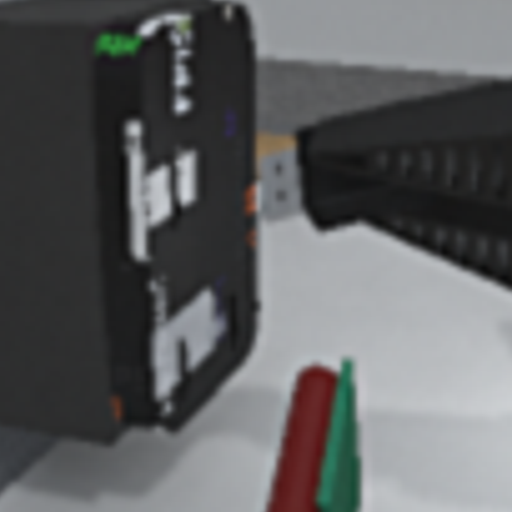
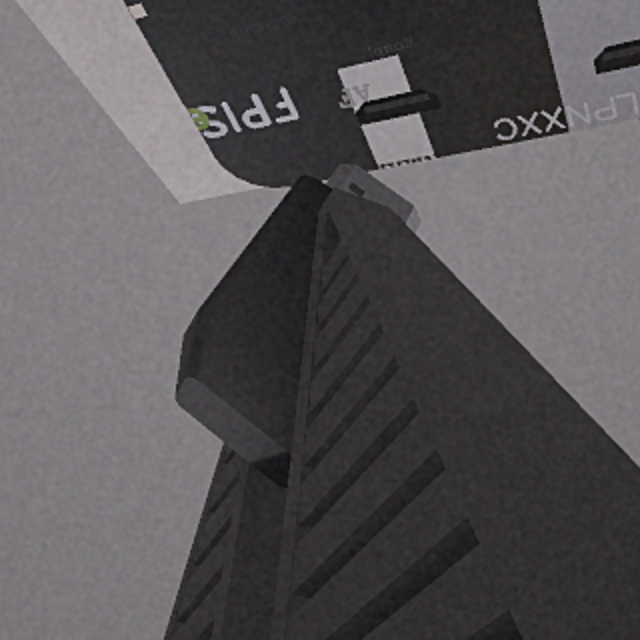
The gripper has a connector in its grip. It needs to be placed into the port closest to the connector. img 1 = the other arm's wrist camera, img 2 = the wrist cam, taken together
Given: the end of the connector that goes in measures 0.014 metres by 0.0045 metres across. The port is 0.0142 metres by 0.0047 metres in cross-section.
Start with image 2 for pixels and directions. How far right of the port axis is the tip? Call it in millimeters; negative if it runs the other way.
-2.1
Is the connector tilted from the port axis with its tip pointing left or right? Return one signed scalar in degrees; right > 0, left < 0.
19
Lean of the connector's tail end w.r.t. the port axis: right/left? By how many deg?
left, 19°
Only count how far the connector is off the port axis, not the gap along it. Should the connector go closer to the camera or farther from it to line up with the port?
Closer
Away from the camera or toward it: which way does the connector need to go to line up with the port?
toward
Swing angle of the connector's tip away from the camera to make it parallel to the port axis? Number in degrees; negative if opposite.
-3
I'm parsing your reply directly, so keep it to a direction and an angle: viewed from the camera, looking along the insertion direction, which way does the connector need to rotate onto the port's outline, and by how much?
counterclockwise 44°
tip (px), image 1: (263, 192)
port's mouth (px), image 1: (174, 195)
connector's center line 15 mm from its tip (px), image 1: (334, 173)
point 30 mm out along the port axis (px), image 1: (312, 207)
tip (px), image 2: (379, 192)
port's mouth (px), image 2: (396, 106)
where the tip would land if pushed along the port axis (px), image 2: (383, 108)
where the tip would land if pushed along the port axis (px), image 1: (174, 185)
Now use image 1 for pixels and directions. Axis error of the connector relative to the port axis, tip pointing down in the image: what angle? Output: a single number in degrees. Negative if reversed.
19
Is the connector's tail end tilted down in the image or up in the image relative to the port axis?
up
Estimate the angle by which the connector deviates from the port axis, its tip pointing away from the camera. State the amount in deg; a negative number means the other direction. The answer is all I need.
-4
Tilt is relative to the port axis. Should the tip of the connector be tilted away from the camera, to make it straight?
Yes
